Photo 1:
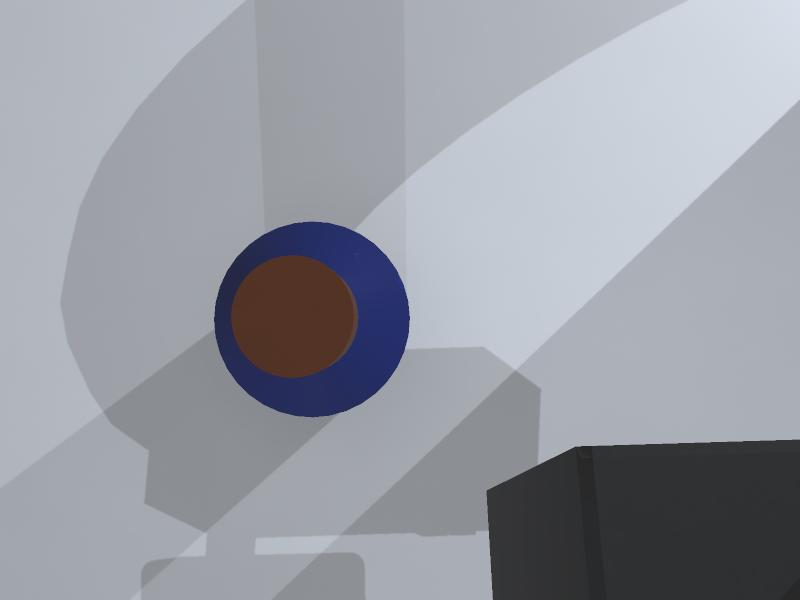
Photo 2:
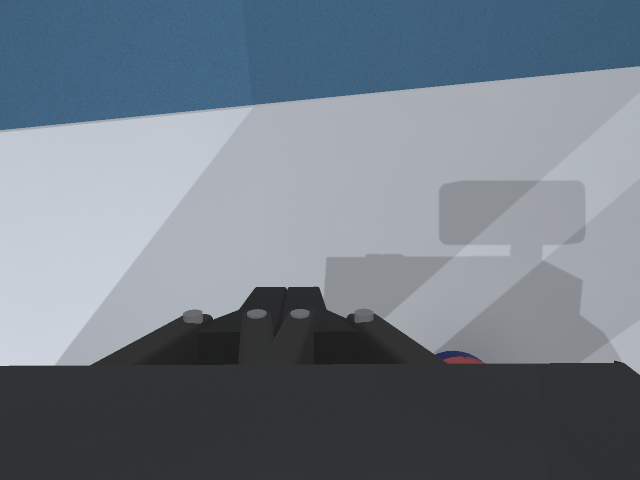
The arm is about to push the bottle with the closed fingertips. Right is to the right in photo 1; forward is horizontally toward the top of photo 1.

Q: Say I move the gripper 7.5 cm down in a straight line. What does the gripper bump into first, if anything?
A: Nothing
